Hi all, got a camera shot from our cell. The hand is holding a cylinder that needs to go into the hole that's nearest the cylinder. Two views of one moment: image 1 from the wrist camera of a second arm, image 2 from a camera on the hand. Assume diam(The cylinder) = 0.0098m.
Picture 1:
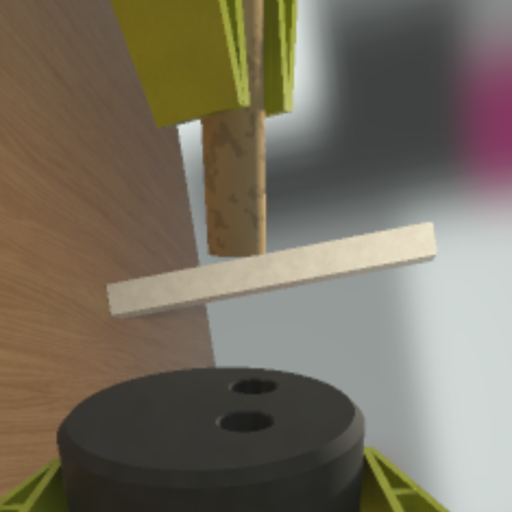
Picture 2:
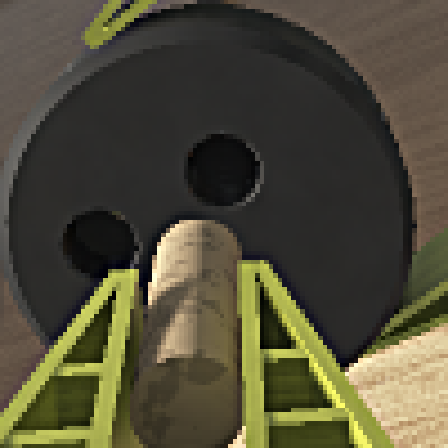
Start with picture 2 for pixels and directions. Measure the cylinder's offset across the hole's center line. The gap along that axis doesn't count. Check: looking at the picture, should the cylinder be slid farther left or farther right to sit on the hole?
Farther right

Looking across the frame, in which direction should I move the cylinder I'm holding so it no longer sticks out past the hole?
To the right.

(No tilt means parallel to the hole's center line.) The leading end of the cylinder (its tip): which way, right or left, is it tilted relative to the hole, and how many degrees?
Left, 1.6°

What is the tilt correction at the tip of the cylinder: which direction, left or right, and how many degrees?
Right, 1.6°

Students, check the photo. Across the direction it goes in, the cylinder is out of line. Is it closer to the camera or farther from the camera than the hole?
Farther

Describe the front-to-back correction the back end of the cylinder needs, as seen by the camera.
Leaning away from the camera
